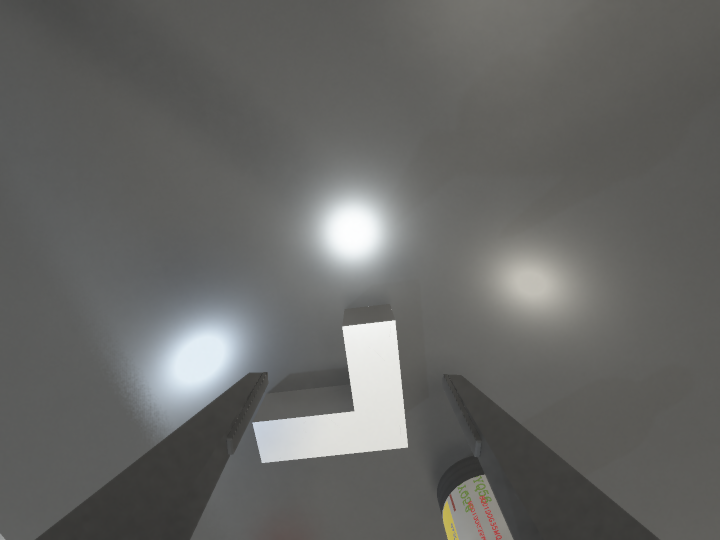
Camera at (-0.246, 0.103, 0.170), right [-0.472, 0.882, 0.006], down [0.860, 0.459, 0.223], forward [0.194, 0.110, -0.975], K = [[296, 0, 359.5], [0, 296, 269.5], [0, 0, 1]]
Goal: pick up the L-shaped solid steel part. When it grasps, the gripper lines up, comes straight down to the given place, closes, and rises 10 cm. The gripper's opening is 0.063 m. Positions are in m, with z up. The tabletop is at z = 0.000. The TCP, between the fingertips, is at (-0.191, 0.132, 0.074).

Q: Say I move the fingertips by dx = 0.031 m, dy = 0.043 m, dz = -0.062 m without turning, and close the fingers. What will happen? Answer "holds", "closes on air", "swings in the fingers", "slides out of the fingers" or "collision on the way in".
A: holds

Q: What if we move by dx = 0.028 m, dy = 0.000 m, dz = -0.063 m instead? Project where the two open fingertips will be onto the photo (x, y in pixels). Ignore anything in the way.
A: (280, 353) and (387, 355)

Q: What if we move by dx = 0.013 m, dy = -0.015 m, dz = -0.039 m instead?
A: (253, 339) and (381, 341)
